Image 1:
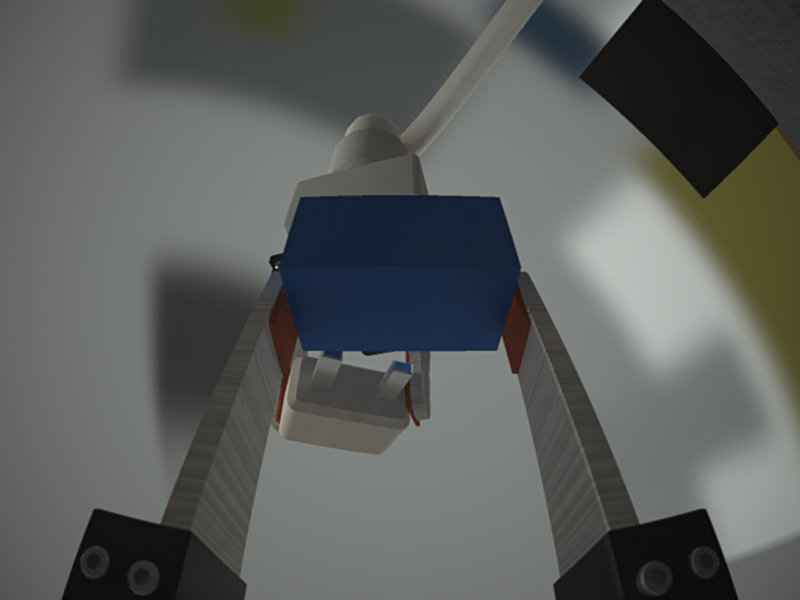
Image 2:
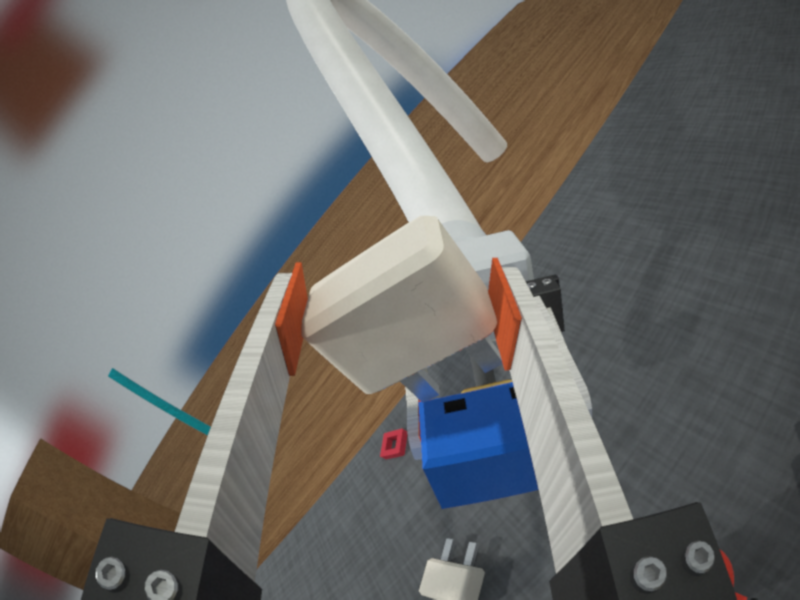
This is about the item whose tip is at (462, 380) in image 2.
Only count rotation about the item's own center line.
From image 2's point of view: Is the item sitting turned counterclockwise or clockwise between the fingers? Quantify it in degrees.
0 degrees
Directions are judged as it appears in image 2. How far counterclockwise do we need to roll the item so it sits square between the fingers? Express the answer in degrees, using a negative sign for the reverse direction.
0
